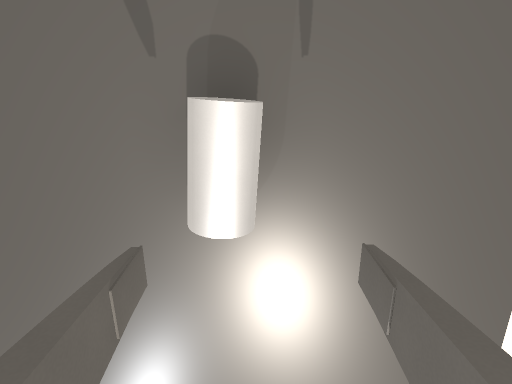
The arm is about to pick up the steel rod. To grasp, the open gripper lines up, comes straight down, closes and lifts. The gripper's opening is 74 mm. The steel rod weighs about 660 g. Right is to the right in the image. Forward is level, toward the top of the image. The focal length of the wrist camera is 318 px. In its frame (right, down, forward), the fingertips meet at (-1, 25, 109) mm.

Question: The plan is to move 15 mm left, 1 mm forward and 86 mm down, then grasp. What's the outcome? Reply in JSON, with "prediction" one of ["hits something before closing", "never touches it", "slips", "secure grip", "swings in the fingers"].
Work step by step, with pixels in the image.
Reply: Open fingertips: (164, 188) and (287, 187)
Their height above the table: 10 mm
Way in: clear.
The fingers overlap it by 29 mm from their tips.
Width at the pads: 39 mm
Once gripped, the pads press on it head-on.
Weight: about 660 g
Center of mass: (223, 165), 16 mm horizontally from the middle of where it's gripped
The pads can hold that.
Answer: {"prediction": "secure grip"}

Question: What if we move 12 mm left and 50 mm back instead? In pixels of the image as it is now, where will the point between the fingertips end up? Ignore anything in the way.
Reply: (222, 376)

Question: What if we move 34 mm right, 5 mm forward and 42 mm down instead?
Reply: (326, 208)

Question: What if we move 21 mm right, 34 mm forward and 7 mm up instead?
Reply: (325, 174)

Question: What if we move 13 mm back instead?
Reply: (253, 296)

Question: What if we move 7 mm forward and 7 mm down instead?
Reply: (252, 237)

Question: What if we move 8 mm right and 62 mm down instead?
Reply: (268, 202)

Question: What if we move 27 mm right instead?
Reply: (331, 263)

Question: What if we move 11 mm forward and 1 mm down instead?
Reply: (252, 234)
